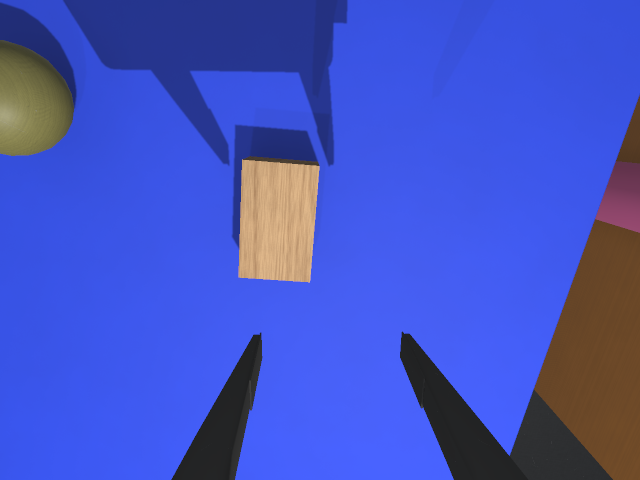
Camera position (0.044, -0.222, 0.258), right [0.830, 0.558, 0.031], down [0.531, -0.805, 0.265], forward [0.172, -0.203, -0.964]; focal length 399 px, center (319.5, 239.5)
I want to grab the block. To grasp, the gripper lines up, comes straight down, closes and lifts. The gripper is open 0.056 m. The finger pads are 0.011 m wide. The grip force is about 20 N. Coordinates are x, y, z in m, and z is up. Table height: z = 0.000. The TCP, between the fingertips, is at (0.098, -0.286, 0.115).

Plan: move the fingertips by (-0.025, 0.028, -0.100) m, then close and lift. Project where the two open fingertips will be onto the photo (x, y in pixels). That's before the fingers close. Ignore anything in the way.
(269, 208) and (359, 208)

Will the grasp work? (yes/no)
no
